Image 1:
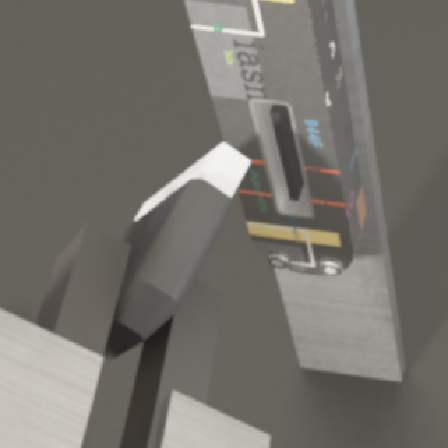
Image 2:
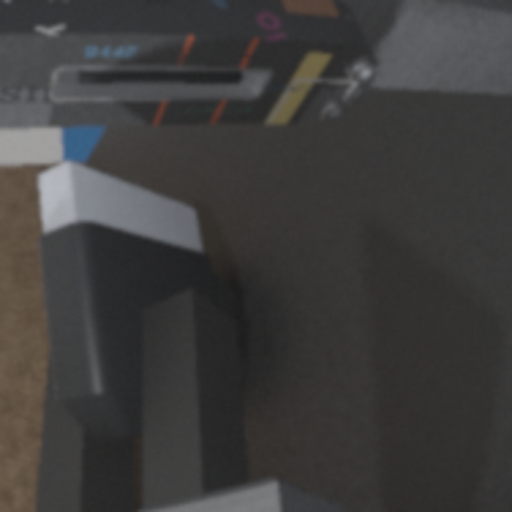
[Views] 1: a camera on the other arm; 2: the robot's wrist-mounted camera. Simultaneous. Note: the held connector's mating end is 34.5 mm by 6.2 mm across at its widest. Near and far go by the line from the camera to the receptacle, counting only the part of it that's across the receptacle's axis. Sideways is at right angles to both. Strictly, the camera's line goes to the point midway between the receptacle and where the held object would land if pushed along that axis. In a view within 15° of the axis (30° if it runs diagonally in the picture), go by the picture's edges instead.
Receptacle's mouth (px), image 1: (283, 161)
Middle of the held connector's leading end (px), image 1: (195, 182)
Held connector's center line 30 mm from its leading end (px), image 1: (123, 308)
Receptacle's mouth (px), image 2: (164, 83)
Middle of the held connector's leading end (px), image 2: (125, 193)
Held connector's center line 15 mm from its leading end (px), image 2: (138, 282)
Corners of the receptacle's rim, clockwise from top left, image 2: (58, 69), (271, 71), (256, 97), (53, 98)
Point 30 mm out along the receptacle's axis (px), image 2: (207, 255)
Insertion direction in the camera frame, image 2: [-0.21, -0.86, 0.46]
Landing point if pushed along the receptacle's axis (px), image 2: (113, 130)
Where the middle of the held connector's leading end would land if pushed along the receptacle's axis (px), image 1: (215, 133)
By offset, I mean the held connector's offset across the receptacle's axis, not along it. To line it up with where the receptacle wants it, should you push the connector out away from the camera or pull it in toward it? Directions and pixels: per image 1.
Push out
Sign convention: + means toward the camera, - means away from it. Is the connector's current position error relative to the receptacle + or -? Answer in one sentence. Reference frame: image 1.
The error is +.
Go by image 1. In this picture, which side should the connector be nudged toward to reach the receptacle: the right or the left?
It should be nudged toward the right.
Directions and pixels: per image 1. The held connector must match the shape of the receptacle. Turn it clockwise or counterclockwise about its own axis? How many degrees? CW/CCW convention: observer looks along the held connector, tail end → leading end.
Counterclockwise, 40.3°
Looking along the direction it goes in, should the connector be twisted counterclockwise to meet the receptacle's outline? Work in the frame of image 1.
Yes.
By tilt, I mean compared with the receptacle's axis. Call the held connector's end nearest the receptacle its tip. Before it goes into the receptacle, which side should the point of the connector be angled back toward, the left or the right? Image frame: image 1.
It should be angled back toward the left.
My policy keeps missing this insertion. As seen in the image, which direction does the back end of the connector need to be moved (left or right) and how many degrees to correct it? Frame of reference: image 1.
Right, 6.6 degrees
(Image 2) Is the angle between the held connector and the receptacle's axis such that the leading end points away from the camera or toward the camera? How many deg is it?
Toward, 6.3°
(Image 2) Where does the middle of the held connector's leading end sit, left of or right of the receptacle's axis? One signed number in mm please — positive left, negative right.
10
